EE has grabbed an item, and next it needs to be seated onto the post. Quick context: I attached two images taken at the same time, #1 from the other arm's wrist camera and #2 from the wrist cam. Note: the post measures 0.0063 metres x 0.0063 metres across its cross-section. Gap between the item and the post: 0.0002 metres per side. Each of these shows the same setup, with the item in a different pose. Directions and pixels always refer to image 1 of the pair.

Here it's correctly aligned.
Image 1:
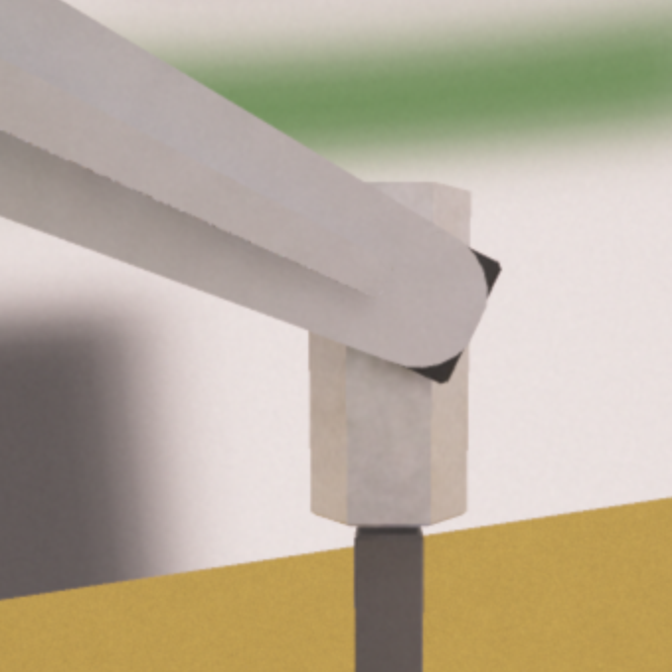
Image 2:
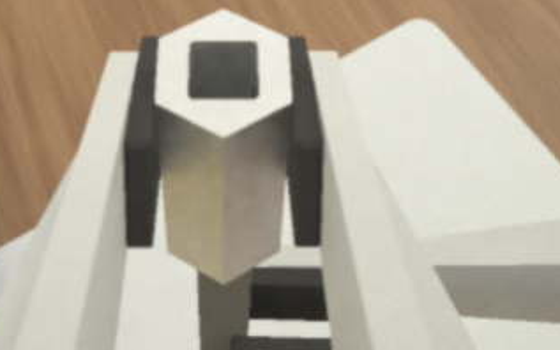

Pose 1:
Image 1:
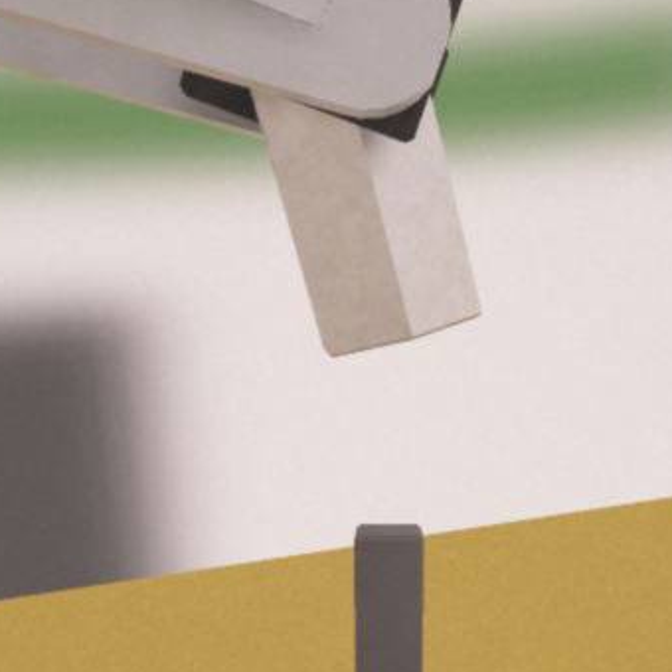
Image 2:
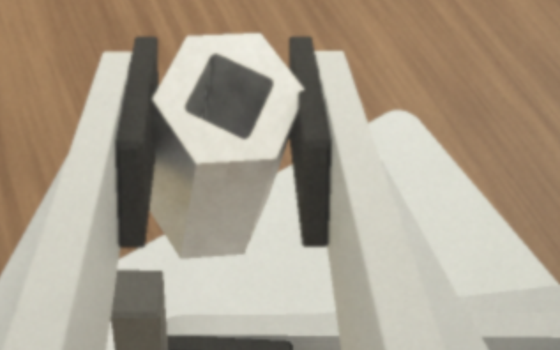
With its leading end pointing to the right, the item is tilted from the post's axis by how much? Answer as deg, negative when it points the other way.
+15

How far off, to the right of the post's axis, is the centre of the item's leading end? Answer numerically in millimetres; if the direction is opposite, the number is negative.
+1.0

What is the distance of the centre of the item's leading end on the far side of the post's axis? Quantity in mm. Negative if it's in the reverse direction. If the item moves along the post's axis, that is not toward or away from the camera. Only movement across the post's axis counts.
-9.2

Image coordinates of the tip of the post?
(388, 528)

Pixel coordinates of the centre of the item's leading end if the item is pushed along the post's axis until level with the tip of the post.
(400, 548)
